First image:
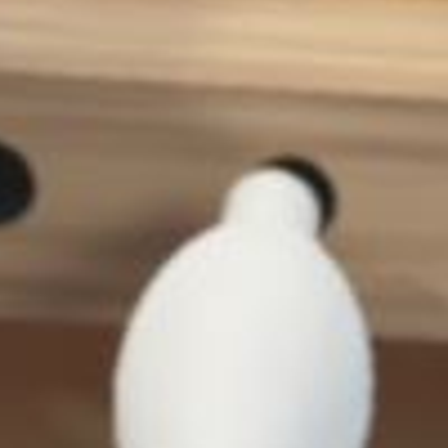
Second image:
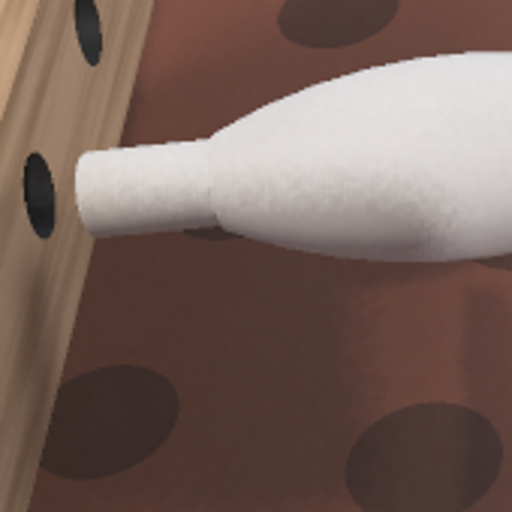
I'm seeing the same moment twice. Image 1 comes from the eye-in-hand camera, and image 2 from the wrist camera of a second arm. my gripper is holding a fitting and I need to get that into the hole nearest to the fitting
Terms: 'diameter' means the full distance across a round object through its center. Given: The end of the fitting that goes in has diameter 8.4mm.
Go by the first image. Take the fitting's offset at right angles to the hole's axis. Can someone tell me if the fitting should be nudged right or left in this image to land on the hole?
It should be nudged right.
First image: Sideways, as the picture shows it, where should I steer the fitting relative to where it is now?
Further right
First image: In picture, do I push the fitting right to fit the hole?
Yes
